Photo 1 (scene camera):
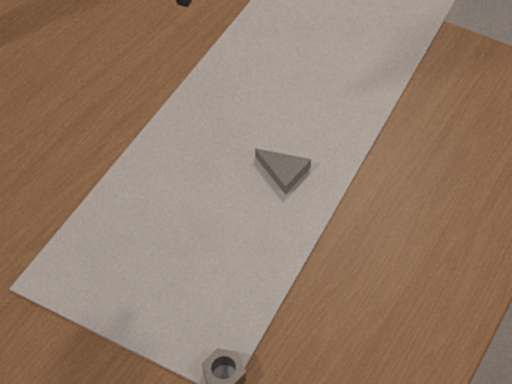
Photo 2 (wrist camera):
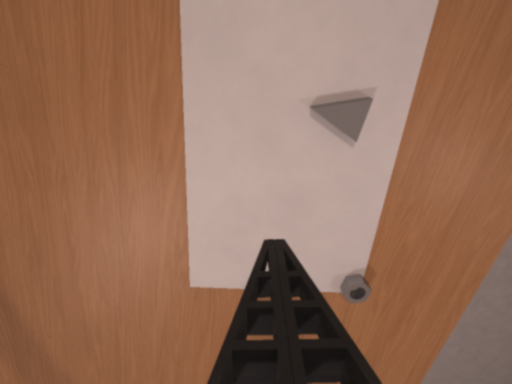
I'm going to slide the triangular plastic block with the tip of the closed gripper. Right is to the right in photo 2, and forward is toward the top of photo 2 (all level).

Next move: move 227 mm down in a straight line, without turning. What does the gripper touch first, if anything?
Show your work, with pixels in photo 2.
Path of the gripper's tip: [274, 245] to [260, 125]
Height above the table: 198 mm to -29 mm
After 198 mm, a finger hits the table at [264, 128].
Answer: The table
